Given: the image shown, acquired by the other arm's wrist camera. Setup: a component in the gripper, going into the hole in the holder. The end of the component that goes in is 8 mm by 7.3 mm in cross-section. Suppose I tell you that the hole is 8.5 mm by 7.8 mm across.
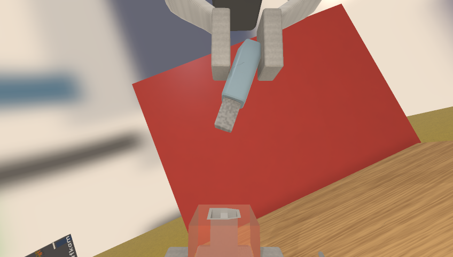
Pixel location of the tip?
(222, 129)

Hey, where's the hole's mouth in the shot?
(224, 213)

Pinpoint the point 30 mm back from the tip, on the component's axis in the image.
(245, 63)

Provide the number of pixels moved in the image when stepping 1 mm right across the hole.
3.3

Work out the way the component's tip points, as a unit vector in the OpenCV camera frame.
[-0.33, 0.93, -0.14]

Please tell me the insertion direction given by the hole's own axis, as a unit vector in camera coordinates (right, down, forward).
[0.00, 0.99, -0.11]

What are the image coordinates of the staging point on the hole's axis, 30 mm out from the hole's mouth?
(224, 116)

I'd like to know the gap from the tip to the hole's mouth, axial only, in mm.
27.8 mm

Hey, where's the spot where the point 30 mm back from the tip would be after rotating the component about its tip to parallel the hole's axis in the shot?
(222, 59)

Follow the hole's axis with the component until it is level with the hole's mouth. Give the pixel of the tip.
(222, 199)

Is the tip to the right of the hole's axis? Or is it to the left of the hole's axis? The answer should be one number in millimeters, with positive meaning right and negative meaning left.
-0.5

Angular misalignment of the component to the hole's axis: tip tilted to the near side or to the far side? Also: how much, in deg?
Near side, 1.9 degrees

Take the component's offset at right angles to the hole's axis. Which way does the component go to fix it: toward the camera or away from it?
Toward the camera, 16.0 mm.

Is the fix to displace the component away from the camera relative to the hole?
No

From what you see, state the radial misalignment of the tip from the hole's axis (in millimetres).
16.0 mm
